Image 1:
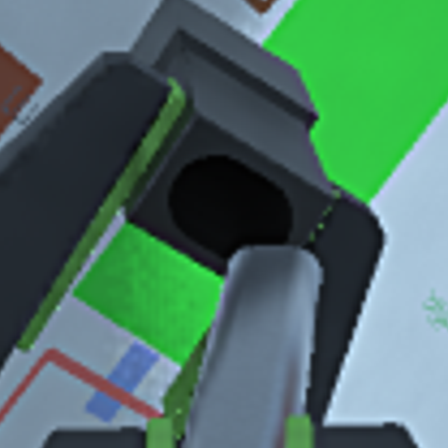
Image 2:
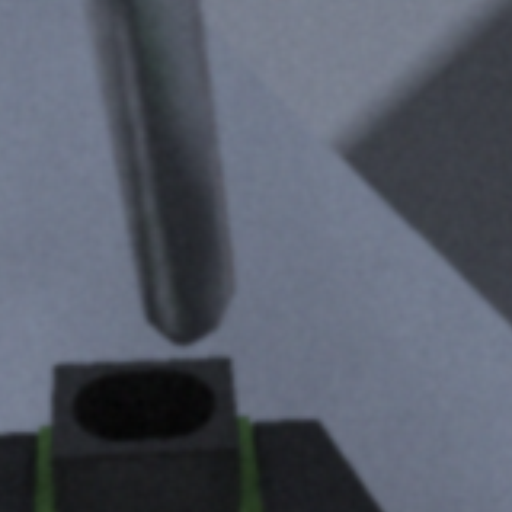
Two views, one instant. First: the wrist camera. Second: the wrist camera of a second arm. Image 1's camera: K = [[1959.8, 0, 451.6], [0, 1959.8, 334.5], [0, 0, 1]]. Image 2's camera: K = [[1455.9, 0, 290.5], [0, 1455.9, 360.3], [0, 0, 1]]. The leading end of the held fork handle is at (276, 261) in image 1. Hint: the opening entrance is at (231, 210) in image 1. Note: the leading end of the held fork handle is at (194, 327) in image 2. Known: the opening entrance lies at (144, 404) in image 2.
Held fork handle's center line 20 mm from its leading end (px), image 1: (263, 328)
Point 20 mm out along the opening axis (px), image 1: (243, 265)
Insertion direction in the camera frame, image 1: [-0.17, -0.33, 0.93]
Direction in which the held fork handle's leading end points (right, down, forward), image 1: [-0.02, -0.36, 0.93]
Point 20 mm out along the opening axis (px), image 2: (137, 238)
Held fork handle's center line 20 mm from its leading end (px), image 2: (167, 160)
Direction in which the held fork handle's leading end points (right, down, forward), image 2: [0.06, 0.68, 0.73]
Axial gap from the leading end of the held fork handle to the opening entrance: 0.0097 m
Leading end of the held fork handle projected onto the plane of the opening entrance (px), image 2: (195, 403)
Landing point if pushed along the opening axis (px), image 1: (269, 234)
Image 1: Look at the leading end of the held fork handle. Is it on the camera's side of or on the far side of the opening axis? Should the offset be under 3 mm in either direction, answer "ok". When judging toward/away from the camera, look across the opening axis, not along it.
Far side
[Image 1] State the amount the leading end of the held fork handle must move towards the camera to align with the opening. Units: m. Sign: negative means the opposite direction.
0.0037
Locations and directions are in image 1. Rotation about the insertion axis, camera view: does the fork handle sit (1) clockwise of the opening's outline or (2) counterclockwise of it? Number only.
2
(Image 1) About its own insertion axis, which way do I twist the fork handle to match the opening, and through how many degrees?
Clockwise, through 34 degrees.
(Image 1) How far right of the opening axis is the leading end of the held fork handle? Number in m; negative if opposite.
0.0033
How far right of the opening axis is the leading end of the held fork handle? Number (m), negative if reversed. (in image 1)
0.0033
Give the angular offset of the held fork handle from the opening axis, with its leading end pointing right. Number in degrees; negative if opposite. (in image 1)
8
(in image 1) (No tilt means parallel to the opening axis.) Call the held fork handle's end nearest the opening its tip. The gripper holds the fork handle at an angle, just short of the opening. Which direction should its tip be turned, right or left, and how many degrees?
Left, 8 degrees
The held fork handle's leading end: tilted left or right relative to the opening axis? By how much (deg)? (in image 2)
6° right
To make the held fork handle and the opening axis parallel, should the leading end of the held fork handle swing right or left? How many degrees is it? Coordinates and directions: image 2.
6° left
